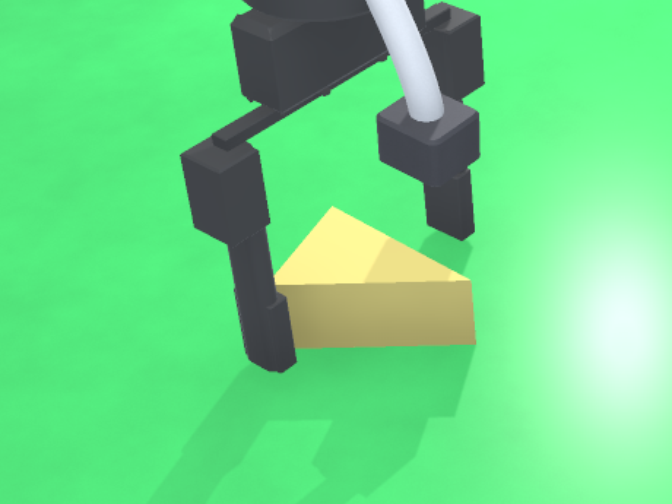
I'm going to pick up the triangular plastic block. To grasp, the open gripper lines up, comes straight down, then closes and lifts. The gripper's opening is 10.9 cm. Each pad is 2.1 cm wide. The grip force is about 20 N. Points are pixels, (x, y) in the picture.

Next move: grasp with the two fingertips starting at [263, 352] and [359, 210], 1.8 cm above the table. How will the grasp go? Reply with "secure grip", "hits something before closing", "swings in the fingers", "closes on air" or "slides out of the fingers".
secure grip
